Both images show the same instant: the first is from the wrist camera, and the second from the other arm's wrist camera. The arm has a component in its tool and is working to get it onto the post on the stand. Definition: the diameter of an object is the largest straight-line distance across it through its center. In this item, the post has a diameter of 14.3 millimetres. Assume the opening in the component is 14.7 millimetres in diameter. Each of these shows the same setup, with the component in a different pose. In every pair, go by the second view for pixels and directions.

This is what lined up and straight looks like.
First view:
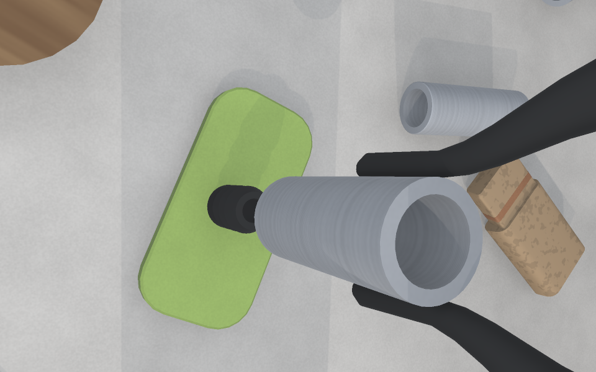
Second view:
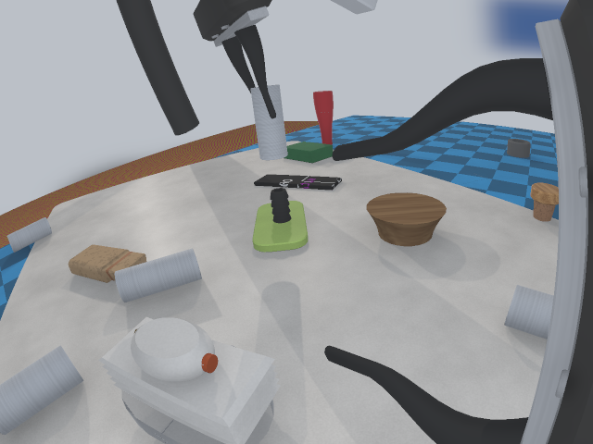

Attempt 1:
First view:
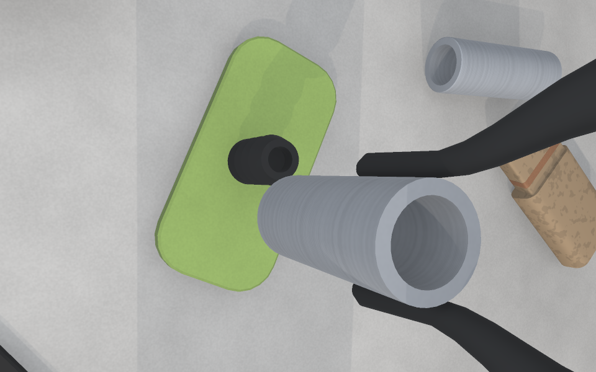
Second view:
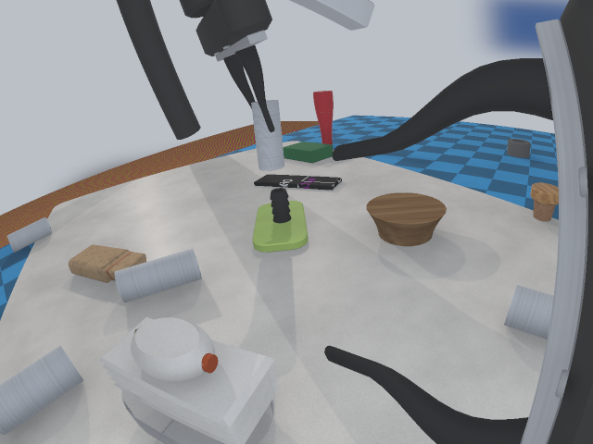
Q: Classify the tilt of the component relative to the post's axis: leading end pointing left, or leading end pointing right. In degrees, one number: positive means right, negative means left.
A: -1.4
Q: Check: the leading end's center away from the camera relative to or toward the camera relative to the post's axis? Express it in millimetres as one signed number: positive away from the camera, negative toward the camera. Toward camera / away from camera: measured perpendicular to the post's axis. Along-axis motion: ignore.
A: +14.3

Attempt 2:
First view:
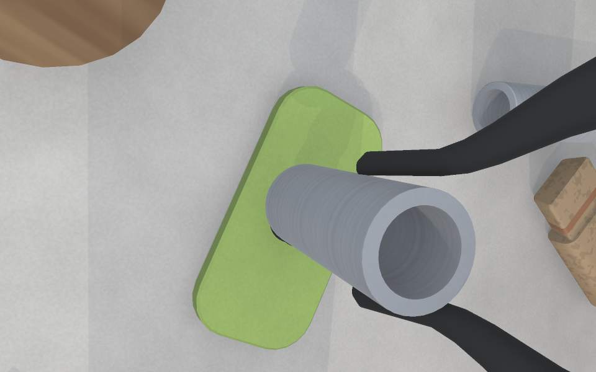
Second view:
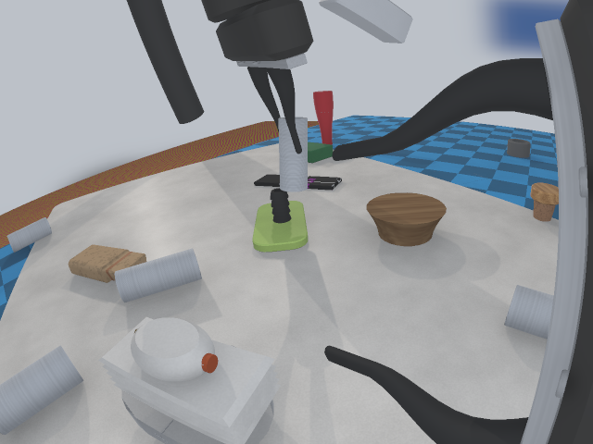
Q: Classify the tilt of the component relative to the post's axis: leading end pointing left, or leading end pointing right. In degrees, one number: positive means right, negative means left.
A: -5.8
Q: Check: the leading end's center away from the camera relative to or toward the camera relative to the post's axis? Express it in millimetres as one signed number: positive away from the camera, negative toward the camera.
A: -4.5

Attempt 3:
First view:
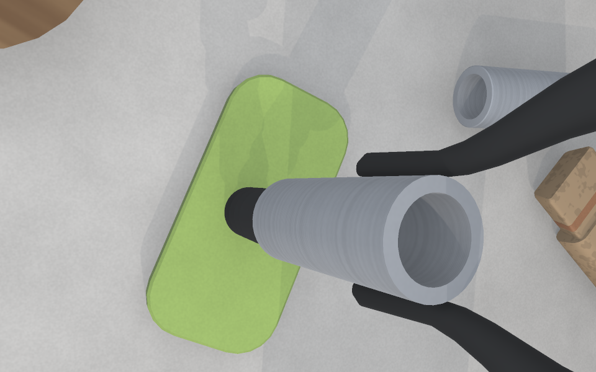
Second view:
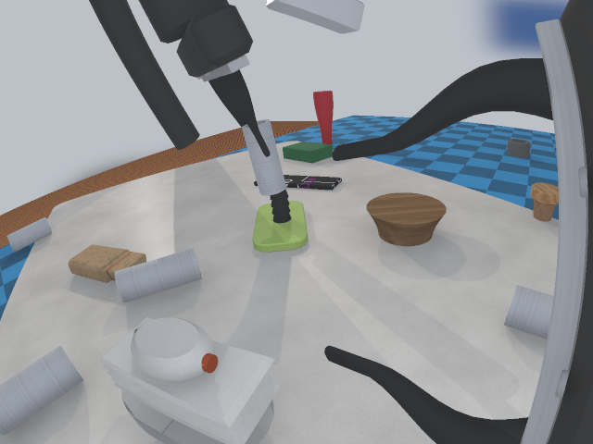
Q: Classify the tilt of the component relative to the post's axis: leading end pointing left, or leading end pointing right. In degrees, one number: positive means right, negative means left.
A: +6.4
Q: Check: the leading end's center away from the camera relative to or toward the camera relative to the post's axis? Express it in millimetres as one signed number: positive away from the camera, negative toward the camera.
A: -1.0

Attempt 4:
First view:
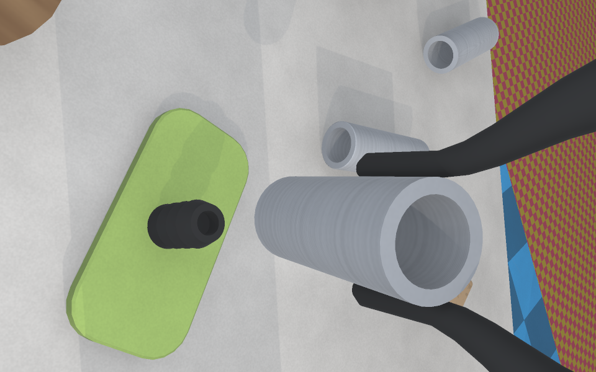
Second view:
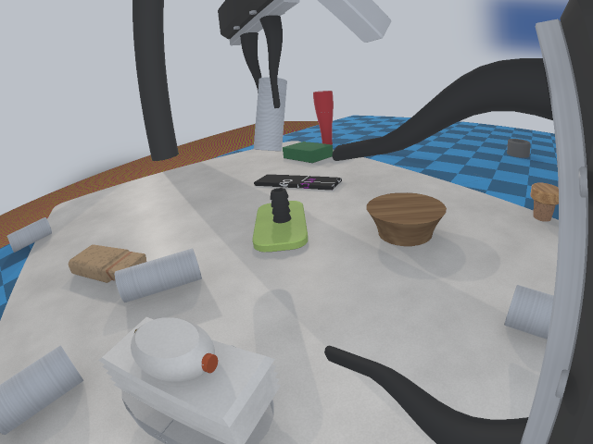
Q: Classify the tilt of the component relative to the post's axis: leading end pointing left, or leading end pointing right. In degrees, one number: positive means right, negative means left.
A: -11.6
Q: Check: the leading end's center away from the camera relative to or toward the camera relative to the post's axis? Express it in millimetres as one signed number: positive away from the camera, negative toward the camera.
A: -1.6
